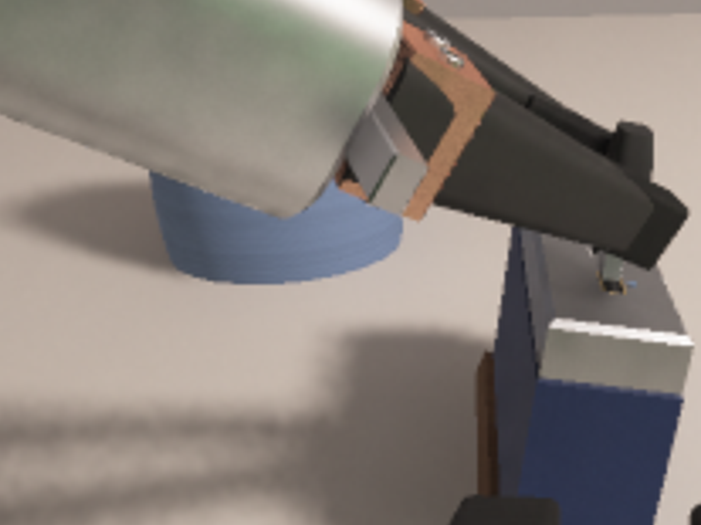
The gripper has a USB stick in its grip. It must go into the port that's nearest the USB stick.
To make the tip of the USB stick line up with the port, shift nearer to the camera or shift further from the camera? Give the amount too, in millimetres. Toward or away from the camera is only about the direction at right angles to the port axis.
Unclear from this view: probably between 4 mm nearer and 7 mm further. I'd look again from closer, or from another side.
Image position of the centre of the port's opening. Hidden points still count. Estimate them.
(611, 282)
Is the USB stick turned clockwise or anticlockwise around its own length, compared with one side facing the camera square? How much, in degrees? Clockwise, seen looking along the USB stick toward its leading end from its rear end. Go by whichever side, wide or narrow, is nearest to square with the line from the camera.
Unclear from this view: somewhere between 2° anticlockwise and 34° anticlockwise. I'd look again from closer, or from another side.
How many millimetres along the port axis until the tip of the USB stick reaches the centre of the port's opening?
3 mm
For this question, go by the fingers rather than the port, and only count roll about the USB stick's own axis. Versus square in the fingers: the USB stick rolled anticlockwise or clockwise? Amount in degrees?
Hard to tell from this view: probably between 24° clockwise and 7° anticlockwise. I'd look again from closer, or from another side.
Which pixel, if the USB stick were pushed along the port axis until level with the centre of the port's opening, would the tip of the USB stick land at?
(605, 282)
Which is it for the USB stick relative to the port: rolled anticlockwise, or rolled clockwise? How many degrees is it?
Can't tell exactly from this view: somewhere between 20° clockwise and 11° anticlockwise. I'd look again from closer, or from another side.
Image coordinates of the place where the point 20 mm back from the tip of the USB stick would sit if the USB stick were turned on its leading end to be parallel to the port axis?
(623, 190)
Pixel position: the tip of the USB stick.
(608, 271)
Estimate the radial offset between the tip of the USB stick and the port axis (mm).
2 mm
